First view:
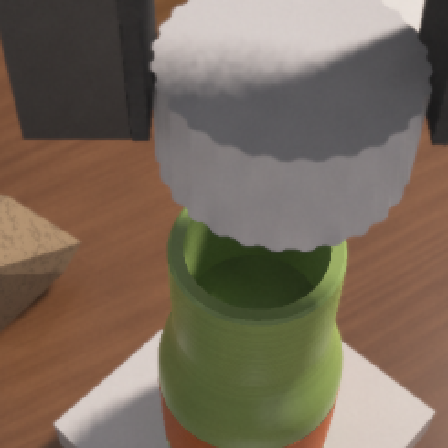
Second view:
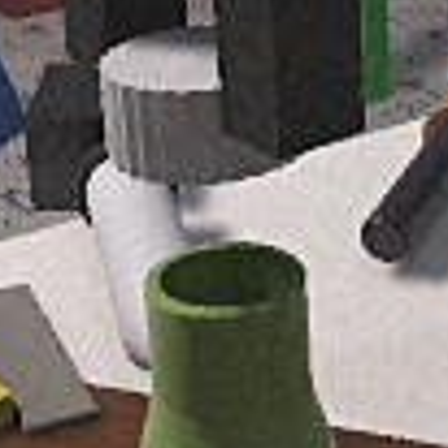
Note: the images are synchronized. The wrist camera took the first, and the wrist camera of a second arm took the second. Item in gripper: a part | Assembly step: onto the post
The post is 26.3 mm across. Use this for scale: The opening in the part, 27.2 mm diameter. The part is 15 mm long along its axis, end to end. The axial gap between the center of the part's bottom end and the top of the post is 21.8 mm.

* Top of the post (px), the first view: (257,246)
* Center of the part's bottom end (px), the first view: (284,147)
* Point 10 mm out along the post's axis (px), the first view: (260,202)
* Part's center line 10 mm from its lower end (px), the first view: (289,89)
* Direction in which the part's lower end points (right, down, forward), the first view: [0.01, 0.65, 0.76]
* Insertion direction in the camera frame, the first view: [0.02, 0.64, 0.77]
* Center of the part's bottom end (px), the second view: (210,145)
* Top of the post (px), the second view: (224,275)
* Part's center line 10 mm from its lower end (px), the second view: (205,86)
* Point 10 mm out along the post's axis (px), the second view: (221,219)
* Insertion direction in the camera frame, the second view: [0.05, 0.96, 0.27]
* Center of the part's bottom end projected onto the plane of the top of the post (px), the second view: (218,269)
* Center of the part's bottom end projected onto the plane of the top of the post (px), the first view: (275,249)

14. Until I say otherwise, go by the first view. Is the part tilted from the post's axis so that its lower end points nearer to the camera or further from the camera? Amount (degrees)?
0.8° nearer
